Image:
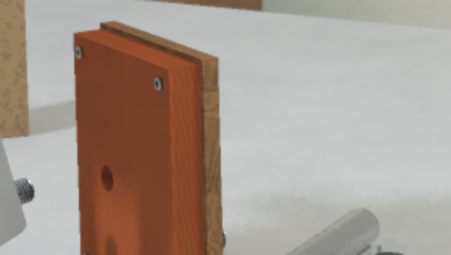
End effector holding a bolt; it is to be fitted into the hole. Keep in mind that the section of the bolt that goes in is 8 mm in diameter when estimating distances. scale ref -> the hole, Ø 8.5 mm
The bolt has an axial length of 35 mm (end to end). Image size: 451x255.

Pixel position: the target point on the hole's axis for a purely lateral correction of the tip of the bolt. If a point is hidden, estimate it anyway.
x=29, y=192
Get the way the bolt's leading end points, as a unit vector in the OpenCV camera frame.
[0.79, -0.16, 0.59]
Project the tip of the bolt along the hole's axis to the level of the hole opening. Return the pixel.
x=105, y=175
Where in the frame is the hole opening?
x=107, y=178
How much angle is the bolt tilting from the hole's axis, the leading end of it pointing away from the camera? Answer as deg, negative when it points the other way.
6
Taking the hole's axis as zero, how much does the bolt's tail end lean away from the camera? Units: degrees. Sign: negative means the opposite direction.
-6
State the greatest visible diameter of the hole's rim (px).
26 px
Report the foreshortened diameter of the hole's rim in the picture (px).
11 px
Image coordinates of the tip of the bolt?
x=28, y=189
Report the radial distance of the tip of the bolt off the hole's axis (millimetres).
1 mm
